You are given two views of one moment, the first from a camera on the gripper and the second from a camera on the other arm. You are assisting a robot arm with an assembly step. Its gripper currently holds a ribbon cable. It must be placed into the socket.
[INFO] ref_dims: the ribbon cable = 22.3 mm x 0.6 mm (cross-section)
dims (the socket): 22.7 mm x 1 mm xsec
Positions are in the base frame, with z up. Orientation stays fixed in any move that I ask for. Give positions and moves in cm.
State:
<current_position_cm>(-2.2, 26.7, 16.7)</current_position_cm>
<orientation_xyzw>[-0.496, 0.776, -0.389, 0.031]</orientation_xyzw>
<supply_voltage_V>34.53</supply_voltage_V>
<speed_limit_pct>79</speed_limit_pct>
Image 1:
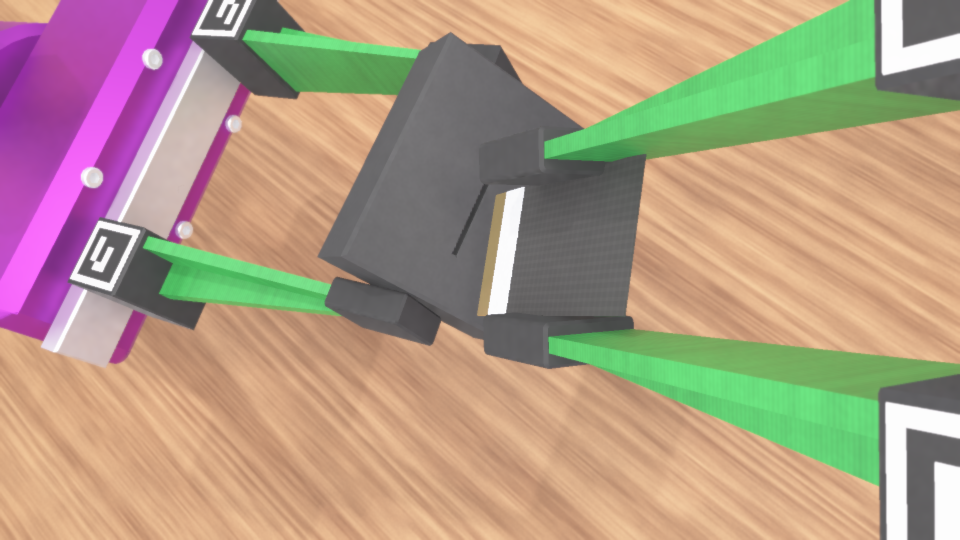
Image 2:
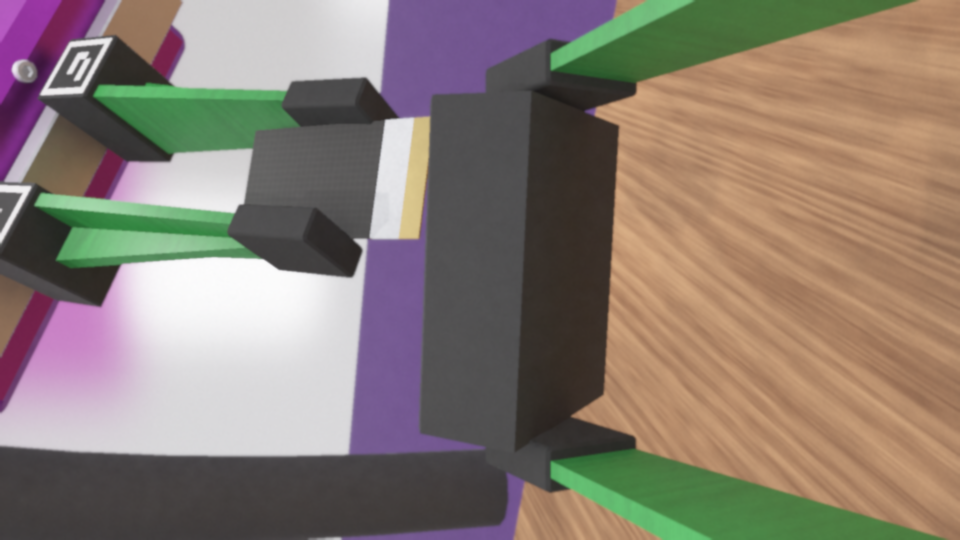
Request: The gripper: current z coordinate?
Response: 16.7 cm
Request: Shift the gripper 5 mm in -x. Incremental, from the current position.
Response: (-0.5, 0.0, 0.0)
